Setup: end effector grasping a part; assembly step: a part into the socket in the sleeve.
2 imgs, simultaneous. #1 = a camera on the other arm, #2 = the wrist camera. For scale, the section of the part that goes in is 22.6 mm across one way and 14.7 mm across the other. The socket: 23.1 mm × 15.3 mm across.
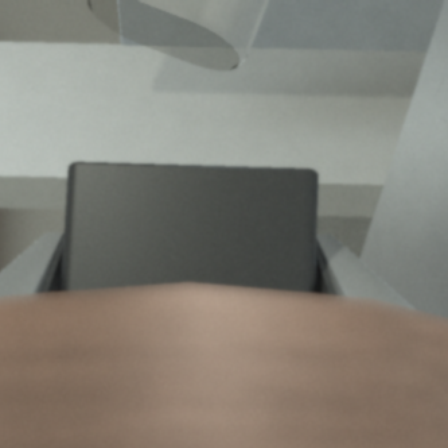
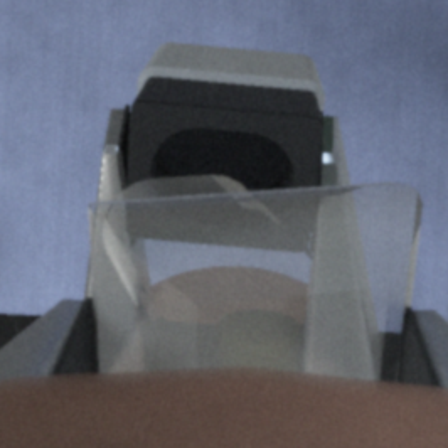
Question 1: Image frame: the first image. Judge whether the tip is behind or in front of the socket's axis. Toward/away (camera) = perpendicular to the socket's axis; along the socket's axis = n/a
In front
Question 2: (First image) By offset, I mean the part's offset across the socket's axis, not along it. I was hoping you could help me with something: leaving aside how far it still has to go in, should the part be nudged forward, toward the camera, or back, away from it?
back
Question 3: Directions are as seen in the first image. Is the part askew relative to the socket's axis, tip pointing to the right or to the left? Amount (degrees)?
Left, 18°
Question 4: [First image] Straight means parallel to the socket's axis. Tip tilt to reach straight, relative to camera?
2° toward the camera.
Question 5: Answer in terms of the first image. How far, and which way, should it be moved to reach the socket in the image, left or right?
5.3 mm right
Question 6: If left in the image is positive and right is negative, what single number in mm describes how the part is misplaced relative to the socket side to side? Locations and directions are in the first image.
+5.3 mm
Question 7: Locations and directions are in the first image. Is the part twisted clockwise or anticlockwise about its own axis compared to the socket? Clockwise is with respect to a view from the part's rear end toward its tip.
Anticlockwise
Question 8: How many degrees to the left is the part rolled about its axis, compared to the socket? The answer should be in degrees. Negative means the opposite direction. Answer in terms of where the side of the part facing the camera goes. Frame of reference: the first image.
-4
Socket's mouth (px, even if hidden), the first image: (196, 186)
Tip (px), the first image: (163, 33)
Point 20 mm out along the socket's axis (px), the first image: (203, 38)
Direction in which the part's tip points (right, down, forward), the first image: [-0.36, 0.93, -0.04]
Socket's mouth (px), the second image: (221, 179)
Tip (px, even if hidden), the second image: (180, 225)
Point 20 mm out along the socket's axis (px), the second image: (216, 215)
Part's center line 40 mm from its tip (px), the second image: (272, 342)
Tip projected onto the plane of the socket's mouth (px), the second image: (189, 189)
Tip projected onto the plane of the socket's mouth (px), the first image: (156, 181)
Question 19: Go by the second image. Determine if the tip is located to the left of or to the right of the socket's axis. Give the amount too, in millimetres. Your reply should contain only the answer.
Left, 4.8 mm
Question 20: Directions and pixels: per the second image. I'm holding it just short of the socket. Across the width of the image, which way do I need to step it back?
To the right.
